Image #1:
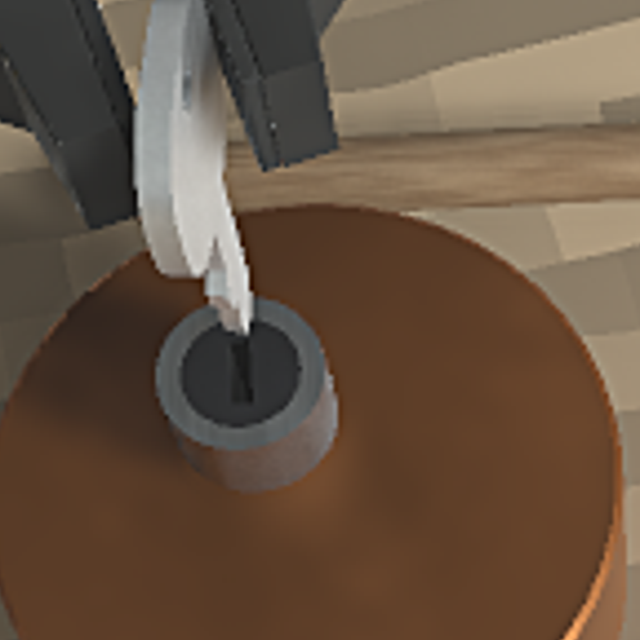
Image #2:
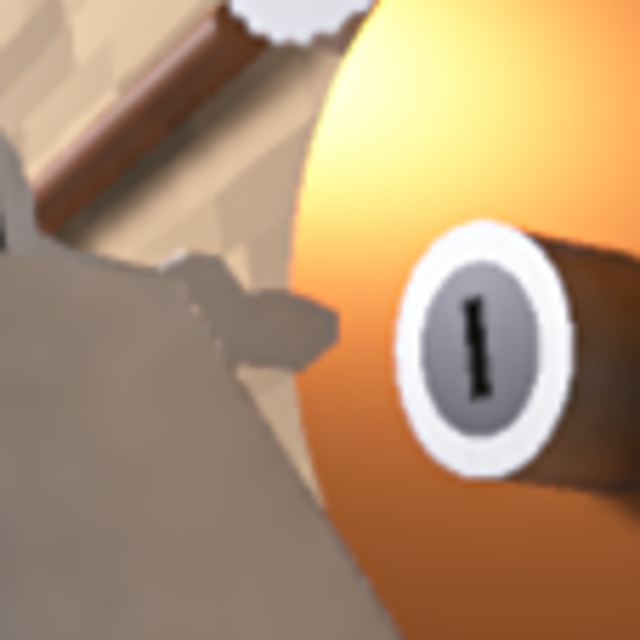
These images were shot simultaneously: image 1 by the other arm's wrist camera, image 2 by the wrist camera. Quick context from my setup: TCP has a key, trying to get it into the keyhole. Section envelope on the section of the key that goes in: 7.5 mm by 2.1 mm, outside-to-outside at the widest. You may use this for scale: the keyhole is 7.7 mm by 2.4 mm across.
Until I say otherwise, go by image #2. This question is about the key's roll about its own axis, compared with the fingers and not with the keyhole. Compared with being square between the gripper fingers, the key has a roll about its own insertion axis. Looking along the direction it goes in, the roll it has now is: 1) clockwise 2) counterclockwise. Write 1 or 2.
1

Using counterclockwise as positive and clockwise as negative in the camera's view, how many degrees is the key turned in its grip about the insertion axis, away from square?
-25°

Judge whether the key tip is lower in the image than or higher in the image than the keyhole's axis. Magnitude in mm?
0.3 mm lower

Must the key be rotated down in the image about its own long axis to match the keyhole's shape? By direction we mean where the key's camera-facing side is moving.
No

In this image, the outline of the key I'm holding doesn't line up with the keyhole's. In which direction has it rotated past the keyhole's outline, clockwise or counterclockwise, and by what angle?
Clockwise, 9°.
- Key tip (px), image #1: x=239, y=322
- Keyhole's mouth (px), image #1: x=240, y=372
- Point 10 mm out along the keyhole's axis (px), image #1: x=226, y=330
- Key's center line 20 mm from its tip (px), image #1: x=211, y=228
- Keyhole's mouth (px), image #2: x=477, y=347
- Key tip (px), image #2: x=330, y=326
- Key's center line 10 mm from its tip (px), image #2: x=213, y=307
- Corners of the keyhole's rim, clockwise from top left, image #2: x=462, y=299, x=482, y=294, x=493, y=397, x=471, y=401
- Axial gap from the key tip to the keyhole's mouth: 11.8 mm
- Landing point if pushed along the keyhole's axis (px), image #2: x=461, y=349
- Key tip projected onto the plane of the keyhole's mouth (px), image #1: x=256, y=372
